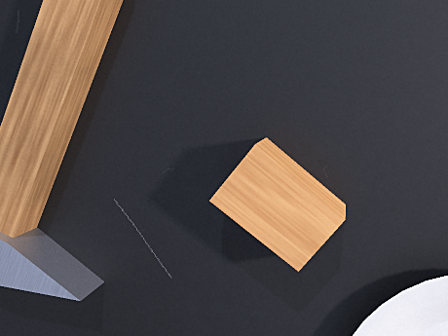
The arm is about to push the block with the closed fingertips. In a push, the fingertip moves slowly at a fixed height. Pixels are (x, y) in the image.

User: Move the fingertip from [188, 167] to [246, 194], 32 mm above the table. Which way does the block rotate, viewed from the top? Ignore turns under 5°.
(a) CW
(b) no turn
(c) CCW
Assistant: b
